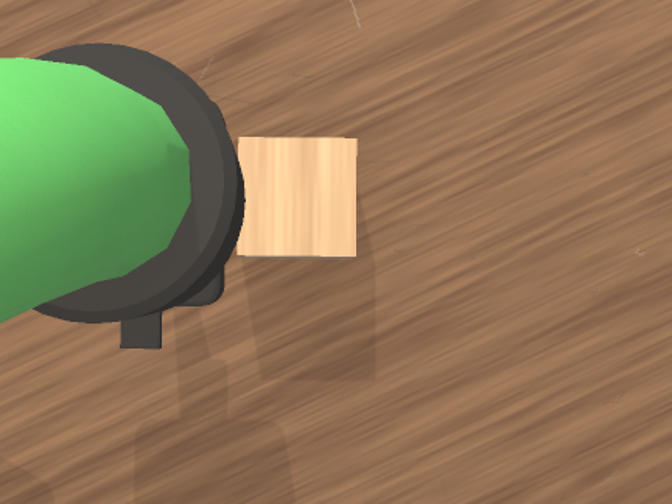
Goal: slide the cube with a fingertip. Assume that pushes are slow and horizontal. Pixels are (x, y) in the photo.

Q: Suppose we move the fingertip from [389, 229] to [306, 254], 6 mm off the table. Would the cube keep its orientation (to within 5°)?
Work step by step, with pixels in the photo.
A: In the photo, it goes mostly left.
The center of mass is at [296, 200]. Projected to the push's height, it's at [295, 204].
The push's line passes below the center of mass.
Pushing left, below the center of mass, turns it clockwise.
Answer: No.
